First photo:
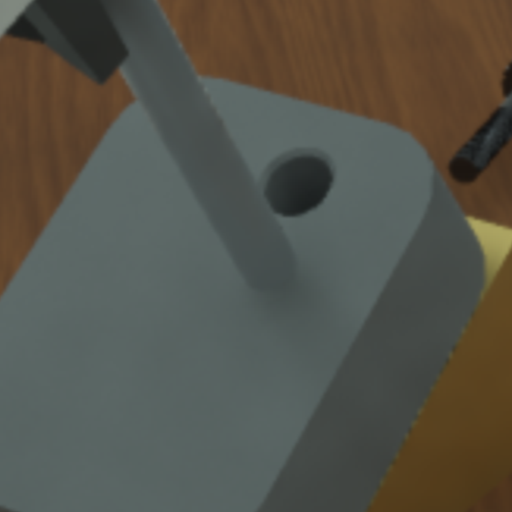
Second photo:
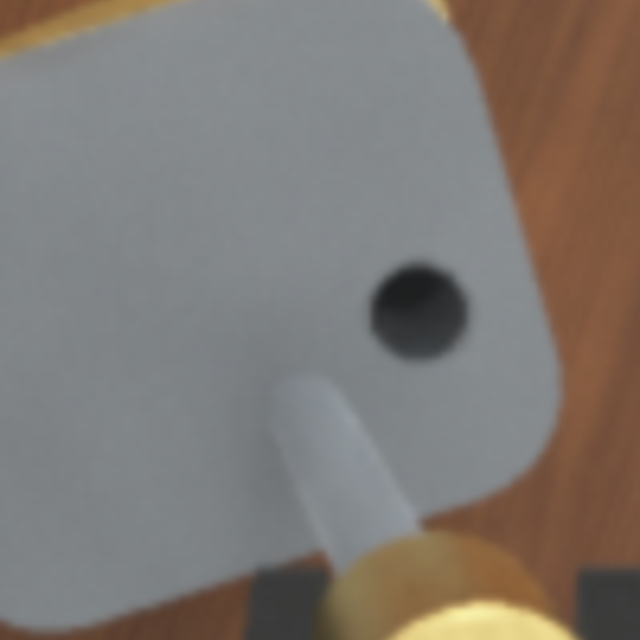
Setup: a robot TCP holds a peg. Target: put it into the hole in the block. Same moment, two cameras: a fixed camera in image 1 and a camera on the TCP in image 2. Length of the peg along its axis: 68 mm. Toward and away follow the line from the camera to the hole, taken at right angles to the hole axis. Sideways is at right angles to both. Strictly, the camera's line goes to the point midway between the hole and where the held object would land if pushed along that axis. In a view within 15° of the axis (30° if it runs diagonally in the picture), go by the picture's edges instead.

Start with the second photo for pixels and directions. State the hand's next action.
Swing the peg's tail end 6° to the left, pivoting on its tip. Move the peg 11.3 mm to the right and 5.4 mm nearer to the camera. Then guide it straight in.
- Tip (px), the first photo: (269, 266)
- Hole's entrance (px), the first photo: (296, 182)
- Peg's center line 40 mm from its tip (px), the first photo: (134, 28)
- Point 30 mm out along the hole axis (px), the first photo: (192, 32)
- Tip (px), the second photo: (306, 412)
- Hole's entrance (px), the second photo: (419, 316)
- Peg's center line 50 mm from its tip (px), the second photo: (413, 617)
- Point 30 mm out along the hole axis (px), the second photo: (457, 428)
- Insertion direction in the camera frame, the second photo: [-0.14, -0.45, 0.88]
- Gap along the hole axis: 2.1 mm
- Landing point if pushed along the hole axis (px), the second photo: (305, 404)
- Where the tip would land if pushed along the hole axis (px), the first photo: (276, 275)
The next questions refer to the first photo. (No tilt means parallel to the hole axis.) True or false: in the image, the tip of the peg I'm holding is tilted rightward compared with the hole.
False
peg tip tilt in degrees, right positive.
-5
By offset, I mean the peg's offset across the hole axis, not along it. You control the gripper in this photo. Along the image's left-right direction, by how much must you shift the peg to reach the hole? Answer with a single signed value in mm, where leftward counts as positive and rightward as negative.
-8.0 mm
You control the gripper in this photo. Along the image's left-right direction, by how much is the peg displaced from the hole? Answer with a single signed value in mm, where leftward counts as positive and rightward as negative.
+8.0 mm
